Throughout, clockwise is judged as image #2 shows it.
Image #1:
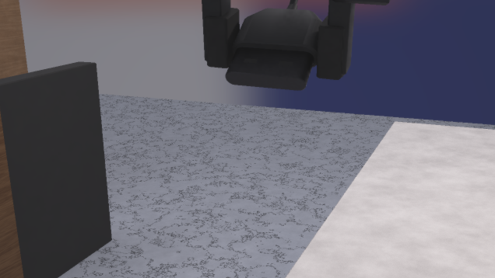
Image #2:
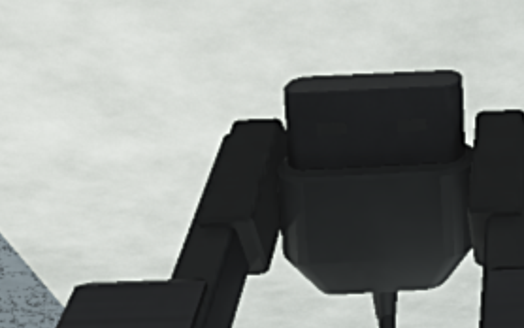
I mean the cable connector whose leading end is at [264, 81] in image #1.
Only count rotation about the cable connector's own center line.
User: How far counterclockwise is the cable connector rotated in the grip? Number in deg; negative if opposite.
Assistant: 2
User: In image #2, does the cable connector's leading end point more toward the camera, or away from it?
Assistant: toward
